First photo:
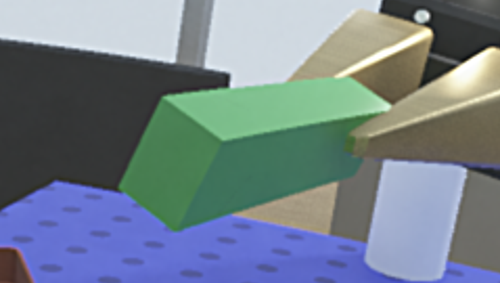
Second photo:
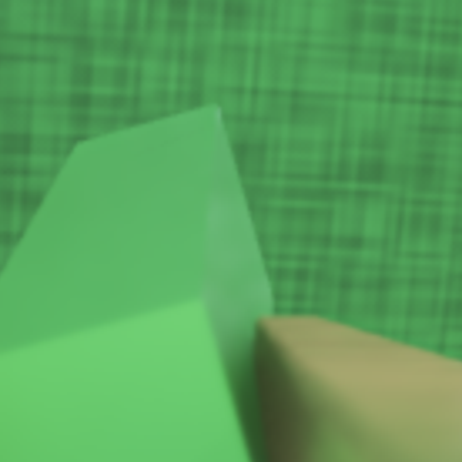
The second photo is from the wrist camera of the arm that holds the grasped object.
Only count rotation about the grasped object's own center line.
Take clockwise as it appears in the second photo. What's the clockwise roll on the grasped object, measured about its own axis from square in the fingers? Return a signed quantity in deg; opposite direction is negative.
-17

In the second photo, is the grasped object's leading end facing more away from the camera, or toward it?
Away

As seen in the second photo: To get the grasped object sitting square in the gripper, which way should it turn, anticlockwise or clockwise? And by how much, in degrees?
Clockwise, 17 degrees
